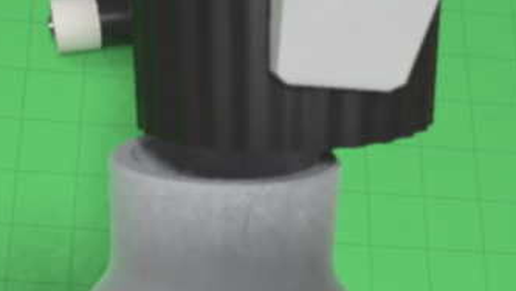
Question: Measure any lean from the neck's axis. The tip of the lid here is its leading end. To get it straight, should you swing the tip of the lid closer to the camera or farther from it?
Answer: farther
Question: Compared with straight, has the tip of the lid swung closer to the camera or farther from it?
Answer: closer
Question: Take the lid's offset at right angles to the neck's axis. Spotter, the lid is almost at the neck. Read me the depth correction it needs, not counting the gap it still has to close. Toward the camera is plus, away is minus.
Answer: +2 mm
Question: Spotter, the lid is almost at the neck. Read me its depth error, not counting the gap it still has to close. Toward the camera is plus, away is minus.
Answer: -2 mm
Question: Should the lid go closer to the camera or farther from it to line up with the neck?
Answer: Closer
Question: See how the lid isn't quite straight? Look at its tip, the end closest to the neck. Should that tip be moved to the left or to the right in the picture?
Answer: Left
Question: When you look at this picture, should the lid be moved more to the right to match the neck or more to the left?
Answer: left
